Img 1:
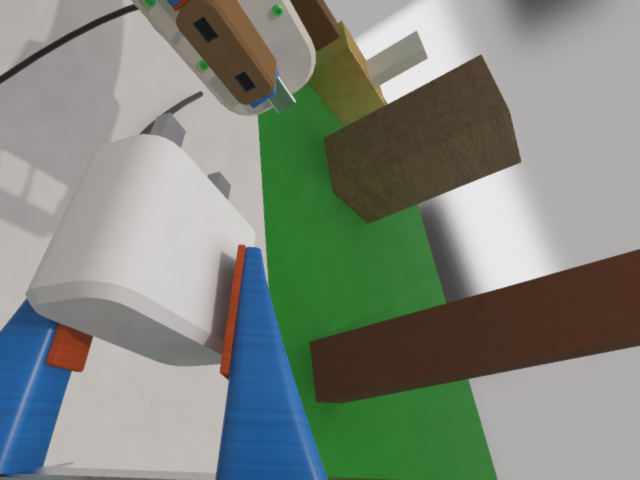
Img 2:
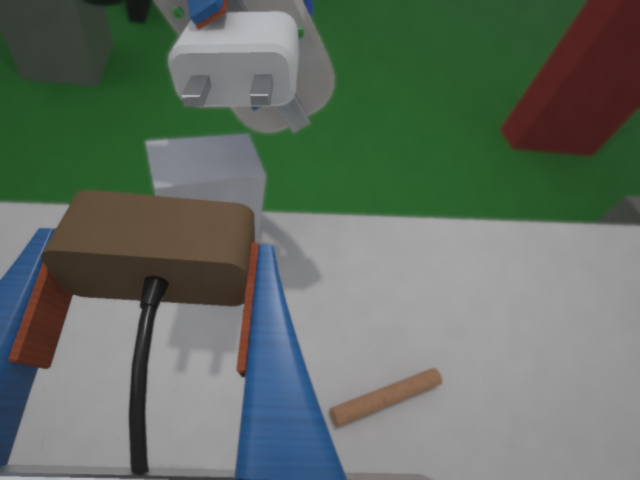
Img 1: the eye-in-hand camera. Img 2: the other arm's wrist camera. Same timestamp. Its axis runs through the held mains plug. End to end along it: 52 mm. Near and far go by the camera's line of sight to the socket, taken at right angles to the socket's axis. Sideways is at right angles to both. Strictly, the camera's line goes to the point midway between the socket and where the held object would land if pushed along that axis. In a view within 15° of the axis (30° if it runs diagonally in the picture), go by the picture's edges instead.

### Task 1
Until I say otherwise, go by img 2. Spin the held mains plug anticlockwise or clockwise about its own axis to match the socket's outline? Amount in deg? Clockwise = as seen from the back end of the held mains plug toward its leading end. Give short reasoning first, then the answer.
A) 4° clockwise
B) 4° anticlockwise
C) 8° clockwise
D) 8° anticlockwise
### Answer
Across its leading end, its midline runs from (182,101) to (269,100)
Matched to the socket, that would run from (181,96) to (269,105)
So it's rolled about 8° clockwise
=> D

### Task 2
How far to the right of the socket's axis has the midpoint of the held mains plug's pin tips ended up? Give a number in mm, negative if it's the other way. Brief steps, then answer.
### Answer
Leading end at (225,101), socket at (176,219)
Gap along the axis ≈ 52.2 mm
Pushed straight in, it lands at (191,219)
Its miss has a component of 14.5 px to the right
Scale that way ≈ 4.44 px/mm
Offset = 14.5 / 4.44 = 3.3 mm
=> 3.3

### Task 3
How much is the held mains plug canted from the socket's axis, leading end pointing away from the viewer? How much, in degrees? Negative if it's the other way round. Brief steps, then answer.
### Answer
Leading end at (225,101)
50 mm back along its center line: (245,42)
If it were straight, that would be at (245,34)
The difference has a component of 7.4 px away from the viewer
At about 2.4 px/mm, that's 7.4 / 2.4 = 3.1 mm
Its back end leans asin(3.1 / 50) = 4° that way, so its leading end points toward the viewer
=> -4

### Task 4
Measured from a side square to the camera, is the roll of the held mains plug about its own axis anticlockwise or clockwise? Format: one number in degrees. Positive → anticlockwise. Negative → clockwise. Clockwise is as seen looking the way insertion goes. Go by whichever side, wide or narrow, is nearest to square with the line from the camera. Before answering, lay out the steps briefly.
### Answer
Across its leading end, its midline runs from (182,101) to (269,100)
Square to the camera, that would run from (181,82) to (267,118)
So it's rolled about 27° clockwise
=> -27

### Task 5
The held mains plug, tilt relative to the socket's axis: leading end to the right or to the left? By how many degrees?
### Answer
Left, 1°

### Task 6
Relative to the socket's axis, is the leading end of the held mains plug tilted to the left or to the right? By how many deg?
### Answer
Left, 1°

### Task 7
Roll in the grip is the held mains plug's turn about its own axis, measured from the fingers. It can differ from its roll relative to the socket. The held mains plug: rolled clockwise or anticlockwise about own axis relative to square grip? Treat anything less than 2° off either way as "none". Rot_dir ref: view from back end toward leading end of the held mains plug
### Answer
Anticlockwise

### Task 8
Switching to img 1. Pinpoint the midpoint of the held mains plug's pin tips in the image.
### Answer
(198,153)

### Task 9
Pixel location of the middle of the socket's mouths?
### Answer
(226,57)

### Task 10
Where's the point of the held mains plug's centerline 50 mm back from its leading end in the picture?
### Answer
(149,329)

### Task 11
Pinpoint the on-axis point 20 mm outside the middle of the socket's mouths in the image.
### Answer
(219,91)

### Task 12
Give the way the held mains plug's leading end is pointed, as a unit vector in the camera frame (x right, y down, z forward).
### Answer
[0.03, -0.84, 0.54]

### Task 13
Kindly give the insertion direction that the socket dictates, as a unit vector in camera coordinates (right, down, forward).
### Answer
[-0.03, -0.82, 0.56]

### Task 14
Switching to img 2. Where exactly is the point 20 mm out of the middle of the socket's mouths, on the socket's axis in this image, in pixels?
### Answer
(194,165)

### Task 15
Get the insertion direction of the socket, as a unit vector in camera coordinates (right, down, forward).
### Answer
[0.00, 0.77, -0.64]

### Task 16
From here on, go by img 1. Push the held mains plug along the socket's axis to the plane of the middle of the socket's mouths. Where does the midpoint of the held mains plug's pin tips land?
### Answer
(220,48)
